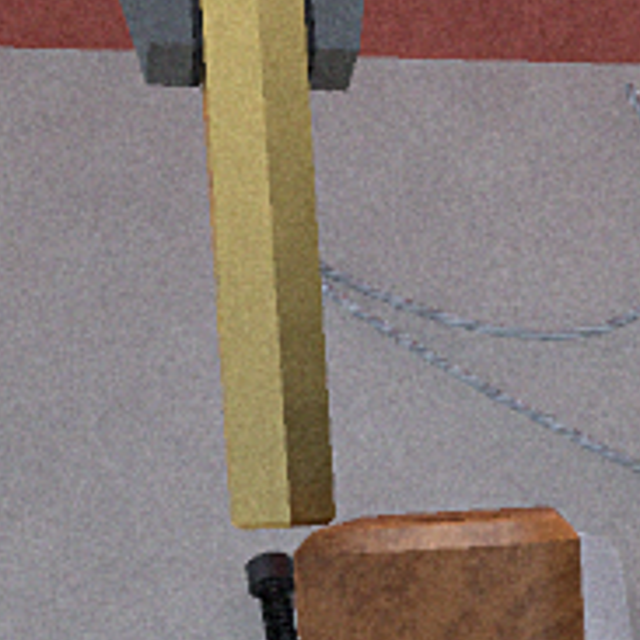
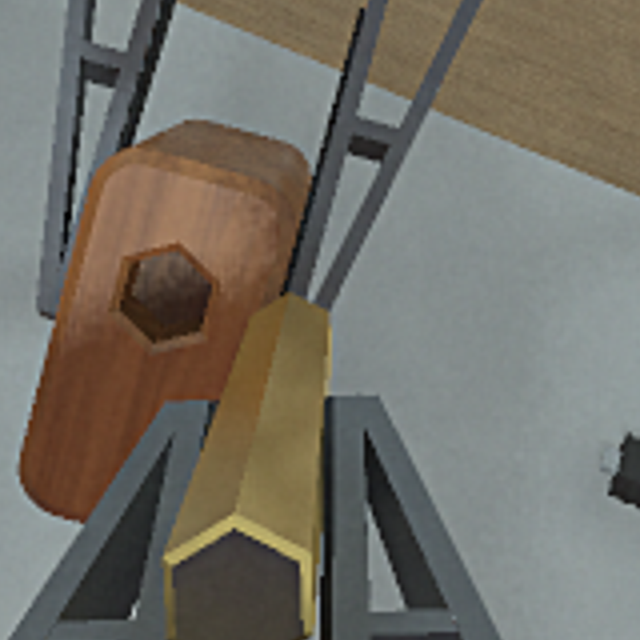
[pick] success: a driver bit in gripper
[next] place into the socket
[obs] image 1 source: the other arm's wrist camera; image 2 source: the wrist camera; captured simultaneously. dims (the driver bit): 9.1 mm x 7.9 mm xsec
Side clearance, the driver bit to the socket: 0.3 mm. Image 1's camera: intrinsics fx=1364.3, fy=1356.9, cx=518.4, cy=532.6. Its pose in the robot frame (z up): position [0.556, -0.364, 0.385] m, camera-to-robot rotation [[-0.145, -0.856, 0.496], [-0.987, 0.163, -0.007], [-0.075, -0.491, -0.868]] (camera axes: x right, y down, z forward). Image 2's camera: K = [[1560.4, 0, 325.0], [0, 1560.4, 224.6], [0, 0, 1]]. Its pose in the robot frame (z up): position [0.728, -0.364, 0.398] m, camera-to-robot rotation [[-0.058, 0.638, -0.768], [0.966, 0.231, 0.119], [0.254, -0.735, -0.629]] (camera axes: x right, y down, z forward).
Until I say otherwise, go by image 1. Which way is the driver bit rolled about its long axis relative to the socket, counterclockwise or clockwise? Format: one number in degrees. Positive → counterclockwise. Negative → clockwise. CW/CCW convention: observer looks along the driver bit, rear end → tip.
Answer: 18
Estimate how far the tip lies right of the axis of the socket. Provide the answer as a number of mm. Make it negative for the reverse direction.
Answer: -13.2
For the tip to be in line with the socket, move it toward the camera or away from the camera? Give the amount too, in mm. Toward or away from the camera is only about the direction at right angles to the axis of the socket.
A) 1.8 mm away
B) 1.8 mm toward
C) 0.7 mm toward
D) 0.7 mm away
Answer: B
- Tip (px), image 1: (283, 526)
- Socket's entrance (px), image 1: (446, 519)
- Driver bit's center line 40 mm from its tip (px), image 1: (250, 28)
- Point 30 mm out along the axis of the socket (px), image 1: (425, 146)
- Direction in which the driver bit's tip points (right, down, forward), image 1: [0.06, 1.00, 0.05]
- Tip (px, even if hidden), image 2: (292, 335)
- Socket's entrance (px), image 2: (164, 298)
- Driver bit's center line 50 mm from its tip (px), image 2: (264, 472)
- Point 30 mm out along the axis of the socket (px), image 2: (120, 359)
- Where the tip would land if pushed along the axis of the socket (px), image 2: (292, 335)
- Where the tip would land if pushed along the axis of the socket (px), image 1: (283, 528)
